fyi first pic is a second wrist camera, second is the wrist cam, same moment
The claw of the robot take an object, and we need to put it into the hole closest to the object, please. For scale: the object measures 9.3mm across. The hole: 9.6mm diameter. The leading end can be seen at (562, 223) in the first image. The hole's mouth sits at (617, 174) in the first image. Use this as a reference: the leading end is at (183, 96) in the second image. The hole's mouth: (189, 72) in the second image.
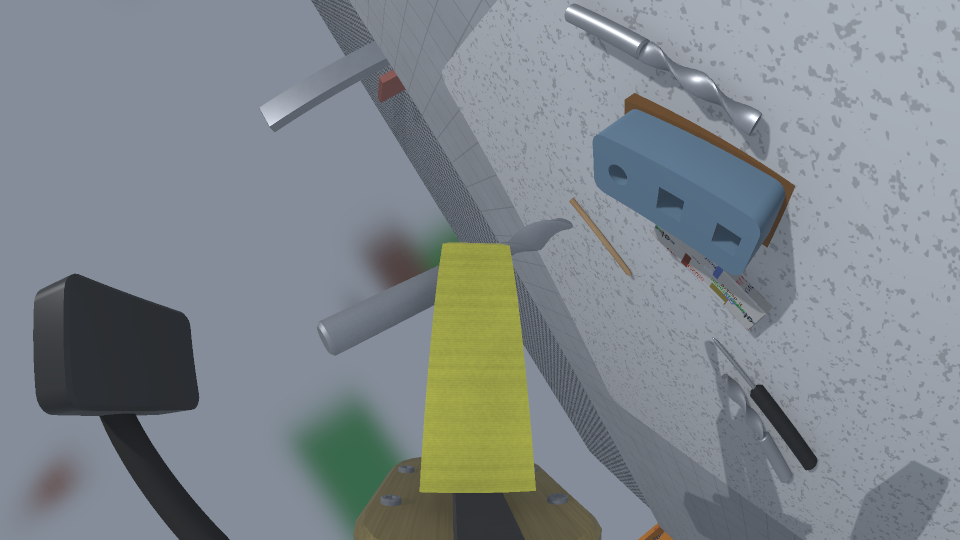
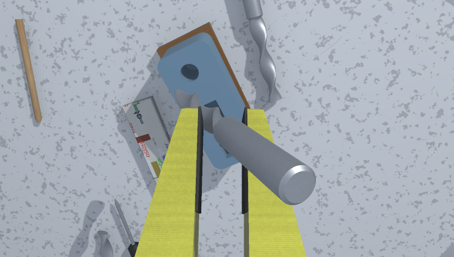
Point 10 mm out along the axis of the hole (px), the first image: (602, 187)
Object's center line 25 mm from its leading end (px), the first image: (514, 247)
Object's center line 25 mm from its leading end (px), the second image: (201, 110)
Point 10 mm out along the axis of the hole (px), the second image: (187, 78)
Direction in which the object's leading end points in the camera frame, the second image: [-0.39, -0.29, 0.88]
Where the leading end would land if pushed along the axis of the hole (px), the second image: (189, 74)
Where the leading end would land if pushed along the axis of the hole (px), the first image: (619, 176)

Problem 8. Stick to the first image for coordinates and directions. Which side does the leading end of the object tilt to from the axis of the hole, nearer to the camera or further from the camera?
Further

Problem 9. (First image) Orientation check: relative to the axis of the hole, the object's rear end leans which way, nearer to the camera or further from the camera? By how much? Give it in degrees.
21° nearer

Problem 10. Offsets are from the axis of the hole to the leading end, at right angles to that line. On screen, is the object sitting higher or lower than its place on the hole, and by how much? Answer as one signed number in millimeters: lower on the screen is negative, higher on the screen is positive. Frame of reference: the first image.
-0.9 mm

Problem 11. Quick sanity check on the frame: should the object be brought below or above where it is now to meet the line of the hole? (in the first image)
Above

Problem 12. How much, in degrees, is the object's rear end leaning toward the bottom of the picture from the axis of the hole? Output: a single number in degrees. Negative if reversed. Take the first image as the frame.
-9

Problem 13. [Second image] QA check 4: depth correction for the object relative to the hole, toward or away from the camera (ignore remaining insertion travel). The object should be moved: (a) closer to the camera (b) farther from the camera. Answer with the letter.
a

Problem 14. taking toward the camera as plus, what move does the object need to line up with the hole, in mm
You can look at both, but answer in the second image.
+0.8 mm

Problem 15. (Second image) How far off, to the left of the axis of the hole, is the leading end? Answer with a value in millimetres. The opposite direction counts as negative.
-0.4

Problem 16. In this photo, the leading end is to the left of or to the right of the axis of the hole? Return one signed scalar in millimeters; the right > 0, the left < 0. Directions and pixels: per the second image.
+0.4
